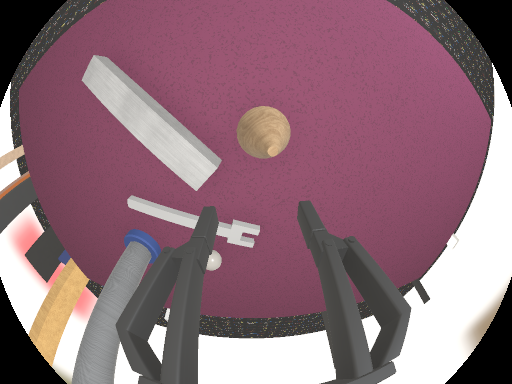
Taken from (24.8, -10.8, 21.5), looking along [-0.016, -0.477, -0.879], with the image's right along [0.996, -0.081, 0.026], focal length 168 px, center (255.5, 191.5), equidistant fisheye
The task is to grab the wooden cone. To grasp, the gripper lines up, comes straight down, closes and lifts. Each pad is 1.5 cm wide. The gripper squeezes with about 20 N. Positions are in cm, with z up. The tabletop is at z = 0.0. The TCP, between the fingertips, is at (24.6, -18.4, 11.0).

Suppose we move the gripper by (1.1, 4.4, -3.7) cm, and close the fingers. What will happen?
It's held firmly, and lifts cleanly.

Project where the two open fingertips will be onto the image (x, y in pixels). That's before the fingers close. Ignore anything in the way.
(227, 146) and (300, 143)

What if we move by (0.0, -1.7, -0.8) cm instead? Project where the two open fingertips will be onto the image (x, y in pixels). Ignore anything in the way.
(222, 224) and (294, 220)

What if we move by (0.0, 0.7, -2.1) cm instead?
(219, 194) and (292, 189)

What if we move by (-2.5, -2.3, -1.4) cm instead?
(200, 226) and (266, 224)

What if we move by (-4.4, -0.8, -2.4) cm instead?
(180, 210) and (243, 207)
